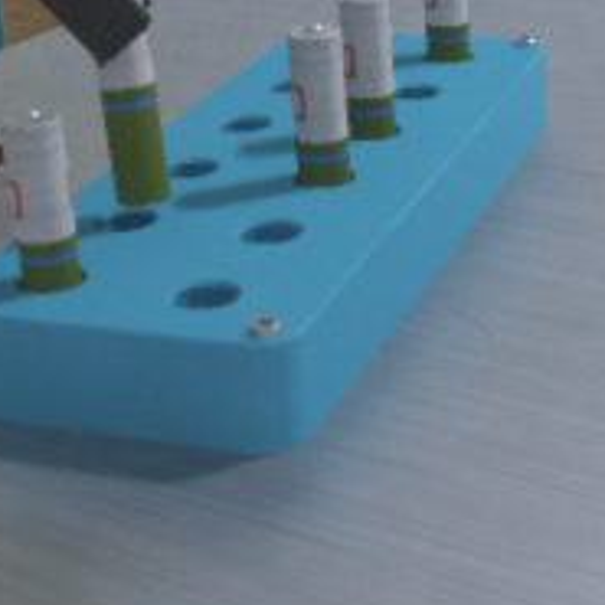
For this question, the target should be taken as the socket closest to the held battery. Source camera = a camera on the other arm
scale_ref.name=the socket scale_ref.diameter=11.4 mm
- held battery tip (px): (144, 200)
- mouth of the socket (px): (125, 219)
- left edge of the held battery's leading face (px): (118, 204)
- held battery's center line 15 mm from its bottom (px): (132, 124)
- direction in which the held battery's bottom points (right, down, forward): [0.17, 0.91, 0.38]
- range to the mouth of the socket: 33.0 cm
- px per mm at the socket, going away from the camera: 1.8
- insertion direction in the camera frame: [0.14, 0.86, 0.48]
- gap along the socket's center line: 3.5 mm
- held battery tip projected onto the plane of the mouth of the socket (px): (146, 217)
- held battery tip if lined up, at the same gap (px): (123, 202)
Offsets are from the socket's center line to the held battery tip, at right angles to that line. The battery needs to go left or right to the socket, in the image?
Left
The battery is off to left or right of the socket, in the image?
Right
